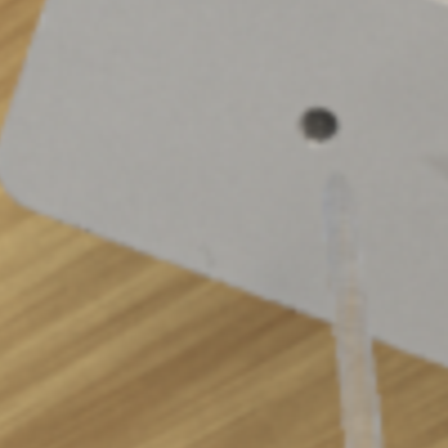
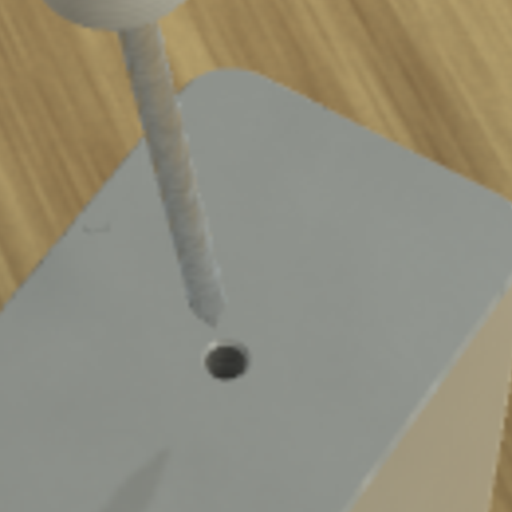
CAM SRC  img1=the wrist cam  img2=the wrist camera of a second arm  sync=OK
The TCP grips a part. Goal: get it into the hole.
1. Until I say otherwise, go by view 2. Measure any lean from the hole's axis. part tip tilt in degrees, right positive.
6.9

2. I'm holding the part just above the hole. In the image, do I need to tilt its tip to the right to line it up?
No

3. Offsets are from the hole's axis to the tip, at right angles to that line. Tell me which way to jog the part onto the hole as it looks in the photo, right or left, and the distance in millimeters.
Right, 0.8 millimeters

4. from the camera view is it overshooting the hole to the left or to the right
to the left

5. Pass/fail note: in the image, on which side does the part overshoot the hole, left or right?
Left

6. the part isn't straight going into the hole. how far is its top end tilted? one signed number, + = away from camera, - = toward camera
-8.1°

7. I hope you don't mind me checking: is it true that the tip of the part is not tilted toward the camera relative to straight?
Yes

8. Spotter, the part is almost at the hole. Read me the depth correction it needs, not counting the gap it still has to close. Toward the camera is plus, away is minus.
-1.7 mm
